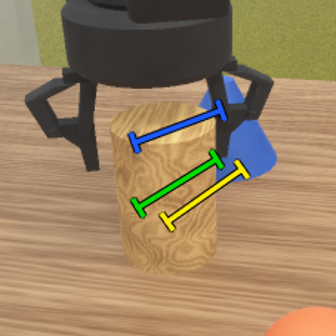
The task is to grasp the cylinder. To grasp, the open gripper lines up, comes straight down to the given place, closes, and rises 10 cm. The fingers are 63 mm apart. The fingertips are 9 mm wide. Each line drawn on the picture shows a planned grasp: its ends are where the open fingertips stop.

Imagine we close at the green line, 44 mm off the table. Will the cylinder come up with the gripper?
Yes.
